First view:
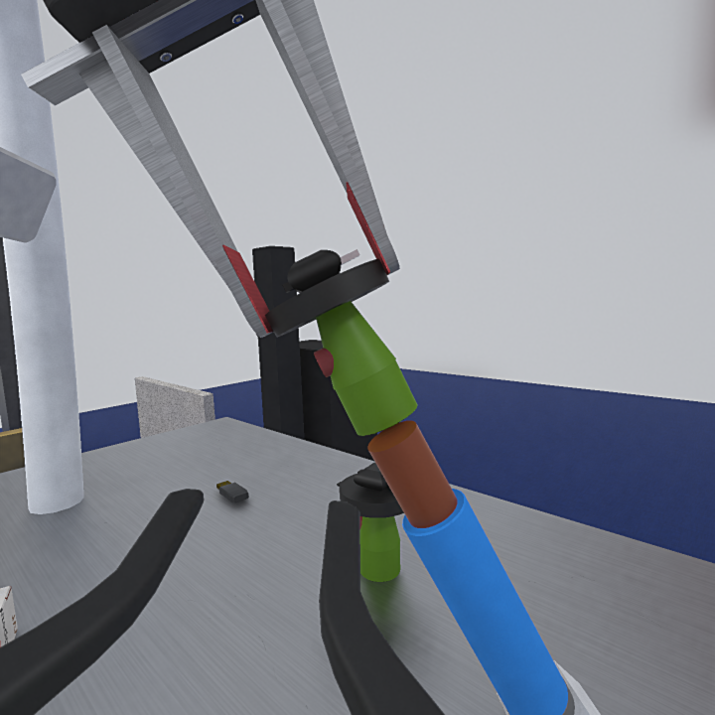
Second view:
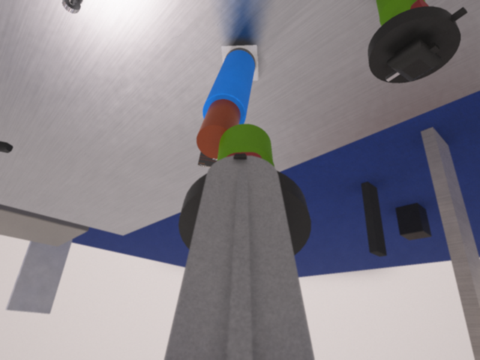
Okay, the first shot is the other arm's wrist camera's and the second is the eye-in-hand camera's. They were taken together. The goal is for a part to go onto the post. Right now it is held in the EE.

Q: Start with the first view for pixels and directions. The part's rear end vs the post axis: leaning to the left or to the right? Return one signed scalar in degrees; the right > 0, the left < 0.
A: 3
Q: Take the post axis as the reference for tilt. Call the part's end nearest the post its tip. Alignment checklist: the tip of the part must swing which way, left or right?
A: right
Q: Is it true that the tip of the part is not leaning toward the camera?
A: No
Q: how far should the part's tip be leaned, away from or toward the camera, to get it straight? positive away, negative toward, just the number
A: +4°
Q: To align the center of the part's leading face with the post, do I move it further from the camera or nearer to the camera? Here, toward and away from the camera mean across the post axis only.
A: Nearer
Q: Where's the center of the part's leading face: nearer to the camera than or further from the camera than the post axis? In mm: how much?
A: Further, 16.1 mm
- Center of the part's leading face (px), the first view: (387, 419)
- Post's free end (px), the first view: (391, 435)
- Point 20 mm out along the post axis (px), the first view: (366, 390)
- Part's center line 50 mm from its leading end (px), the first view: (333, 309)
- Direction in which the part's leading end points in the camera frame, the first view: [0.44, 0.89, 0.09]
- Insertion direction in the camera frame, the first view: [0.48, 0.86, 0.17]
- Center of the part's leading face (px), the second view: (245, 146)
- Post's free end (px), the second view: (215, 142)
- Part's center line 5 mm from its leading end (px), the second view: (245, 151)
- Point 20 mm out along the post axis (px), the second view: (208, 163)
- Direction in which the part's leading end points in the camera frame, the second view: [0.01, -0.63, 0.77]
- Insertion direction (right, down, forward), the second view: [0.09, -0.60, 0.80]
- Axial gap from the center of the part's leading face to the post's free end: 1.3 mm
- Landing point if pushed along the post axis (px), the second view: (245, 145)
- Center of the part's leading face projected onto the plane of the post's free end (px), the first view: (388, 421)
